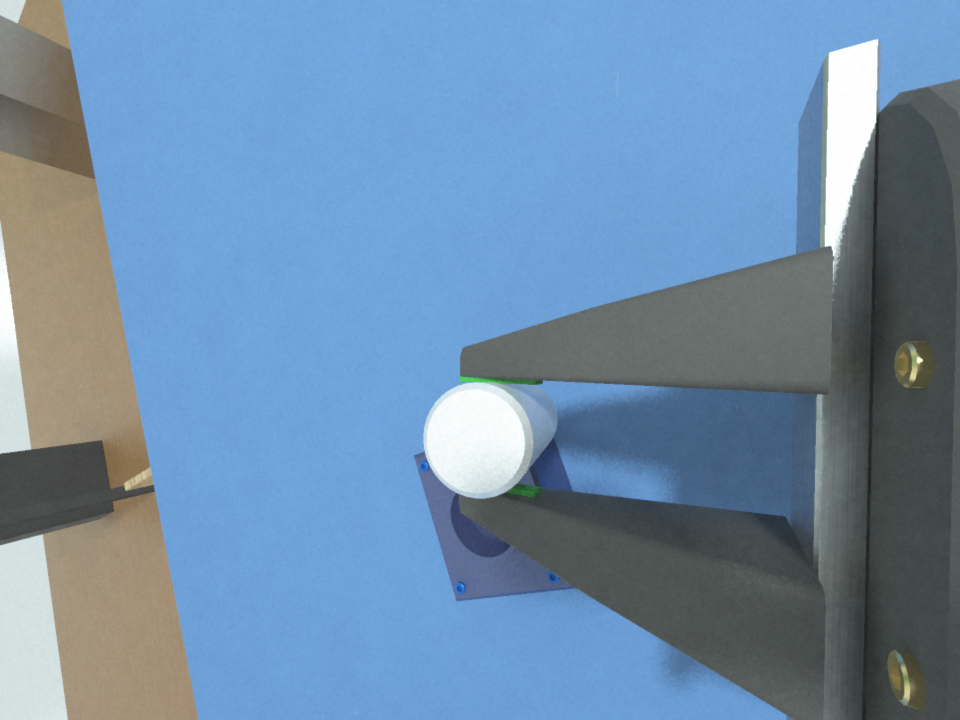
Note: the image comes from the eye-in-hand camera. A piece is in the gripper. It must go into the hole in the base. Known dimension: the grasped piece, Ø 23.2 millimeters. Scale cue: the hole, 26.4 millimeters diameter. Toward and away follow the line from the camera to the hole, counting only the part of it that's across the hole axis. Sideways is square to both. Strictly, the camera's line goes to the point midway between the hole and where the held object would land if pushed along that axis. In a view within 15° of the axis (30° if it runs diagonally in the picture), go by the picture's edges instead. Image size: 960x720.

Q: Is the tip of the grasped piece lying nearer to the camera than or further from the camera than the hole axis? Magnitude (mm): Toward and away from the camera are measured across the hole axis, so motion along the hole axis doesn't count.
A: Nearer, 35 mm
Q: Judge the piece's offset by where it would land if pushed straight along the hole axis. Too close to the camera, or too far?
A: Too close.
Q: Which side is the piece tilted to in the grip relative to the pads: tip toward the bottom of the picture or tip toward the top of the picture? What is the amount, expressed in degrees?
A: Down, 3.0 degrees
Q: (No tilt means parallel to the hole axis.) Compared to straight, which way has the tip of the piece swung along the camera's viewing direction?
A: Away from the camera
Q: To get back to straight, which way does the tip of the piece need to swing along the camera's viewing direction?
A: Toward the camera
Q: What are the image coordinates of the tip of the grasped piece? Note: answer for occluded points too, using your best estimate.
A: (521, 418)
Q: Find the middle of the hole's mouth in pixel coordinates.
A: (481, 519)
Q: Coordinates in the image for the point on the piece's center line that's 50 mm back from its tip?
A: (475, 440)
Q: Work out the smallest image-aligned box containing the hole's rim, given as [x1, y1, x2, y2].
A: [450, 481, 515, 557]
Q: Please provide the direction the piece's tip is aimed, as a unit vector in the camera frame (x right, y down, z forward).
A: [0.27, 0.04, 0.96]
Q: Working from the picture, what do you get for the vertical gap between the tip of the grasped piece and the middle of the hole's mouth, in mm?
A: 5 mm
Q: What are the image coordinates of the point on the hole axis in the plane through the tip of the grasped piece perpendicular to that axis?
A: (475, 524)
